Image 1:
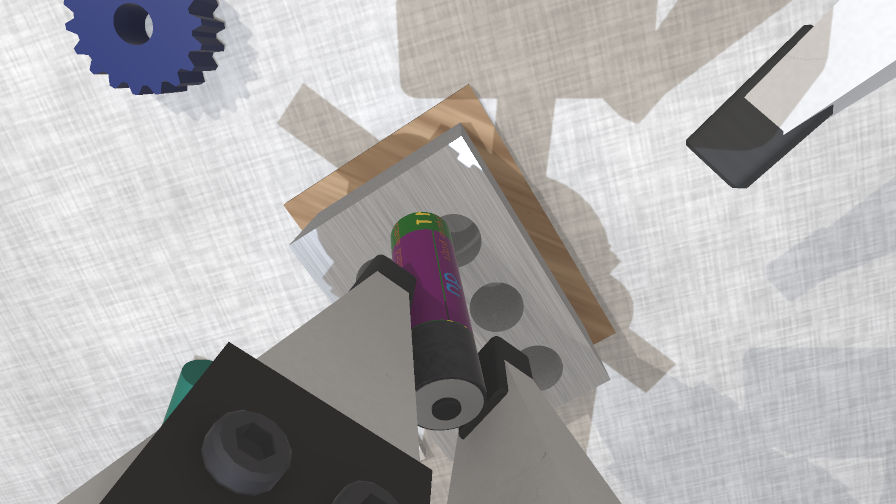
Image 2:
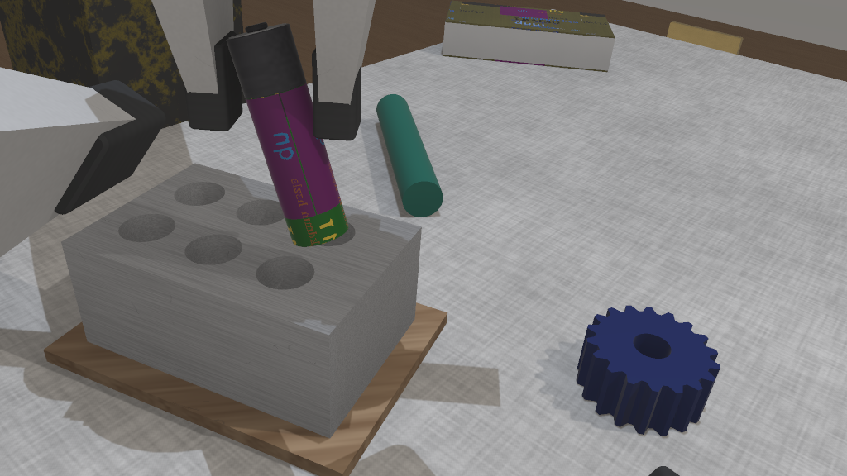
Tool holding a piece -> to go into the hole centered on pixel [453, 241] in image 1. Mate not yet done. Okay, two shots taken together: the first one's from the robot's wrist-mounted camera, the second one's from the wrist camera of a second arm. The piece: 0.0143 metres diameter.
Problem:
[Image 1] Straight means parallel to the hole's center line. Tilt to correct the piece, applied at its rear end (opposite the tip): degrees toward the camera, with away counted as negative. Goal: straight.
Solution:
17.4°

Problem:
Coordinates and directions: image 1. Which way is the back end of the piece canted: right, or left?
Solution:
It's canted right.

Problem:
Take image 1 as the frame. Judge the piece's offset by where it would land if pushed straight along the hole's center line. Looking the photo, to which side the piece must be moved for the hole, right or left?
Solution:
Right

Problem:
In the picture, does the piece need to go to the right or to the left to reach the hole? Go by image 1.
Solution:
It needs to go to the right.

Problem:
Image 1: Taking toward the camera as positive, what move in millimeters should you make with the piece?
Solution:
-4.0 mm
